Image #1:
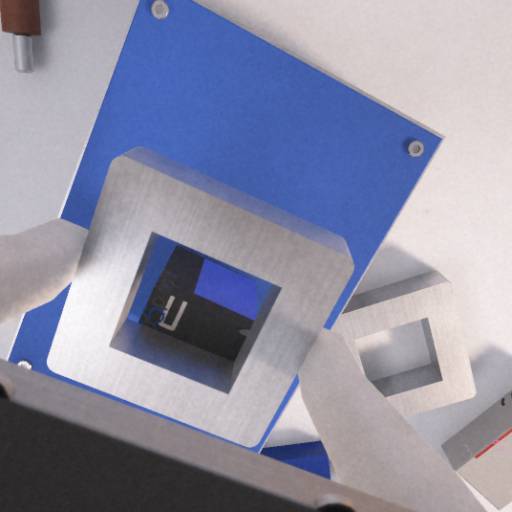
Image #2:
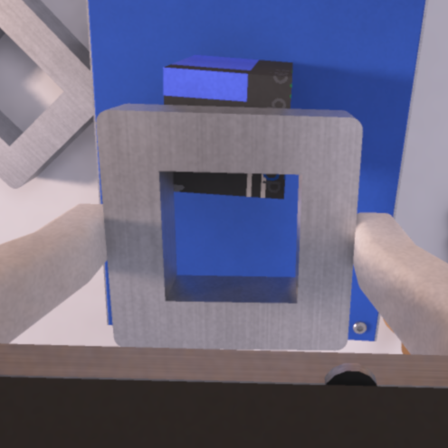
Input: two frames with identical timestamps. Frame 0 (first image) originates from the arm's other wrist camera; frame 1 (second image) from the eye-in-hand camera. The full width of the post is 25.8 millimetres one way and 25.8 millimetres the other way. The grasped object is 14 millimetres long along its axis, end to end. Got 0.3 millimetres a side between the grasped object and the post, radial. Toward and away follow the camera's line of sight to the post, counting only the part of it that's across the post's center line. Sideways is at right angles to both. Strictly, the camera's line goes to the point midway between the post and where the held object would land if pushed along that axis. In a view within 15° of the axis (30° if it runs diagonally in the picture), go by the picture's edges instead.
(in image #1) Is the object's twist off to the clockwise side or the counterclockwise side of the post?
counterclockwise
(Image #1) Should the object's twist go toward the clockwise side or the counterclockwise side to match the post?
clockwise
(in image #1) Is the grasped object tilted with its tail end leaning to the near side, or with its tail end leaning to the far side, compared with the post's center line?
far side
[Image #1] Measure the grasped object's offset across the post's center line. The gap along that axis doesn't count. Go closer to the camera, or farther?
Farther.
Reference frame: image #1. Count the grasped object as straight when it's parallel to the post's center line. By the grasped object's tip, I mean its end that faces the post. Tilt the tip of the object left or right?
Left
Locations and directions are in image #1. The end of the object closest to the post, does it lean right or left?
It leans right.
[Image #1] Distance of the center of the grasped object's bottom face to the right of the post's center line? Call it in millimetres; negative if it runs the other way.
0.2
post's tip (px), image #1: (183, 357)
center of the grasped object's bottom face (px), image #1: (202, 291)
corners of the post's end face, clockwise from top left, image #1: (153, 287), (257, 334), (211, 420), (112, 379)
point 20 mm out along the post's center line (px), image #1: (171, 401)
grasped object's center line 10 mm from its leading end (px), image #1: (195, 310)
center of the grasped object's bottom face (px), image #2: (236, 219)
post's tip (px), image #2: (226, 136)
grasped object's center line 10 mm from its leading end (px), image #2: (232, 234)
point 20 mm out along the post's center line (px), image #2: (213, 159)
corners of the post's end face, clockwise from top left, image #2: (163, 67), (292, 77), (283, 199), (165, 191)
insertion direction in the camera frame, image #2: [-0.01, -0.38, 0.93]
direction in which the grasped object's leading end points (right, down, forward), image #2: [-0.03, -0.32, 0.95]
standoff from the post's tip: 2.2 mm
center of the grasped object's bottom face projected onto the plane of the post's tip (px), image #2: (237, 216)
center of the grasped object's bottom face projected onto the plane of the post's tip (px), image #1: (203, 288)
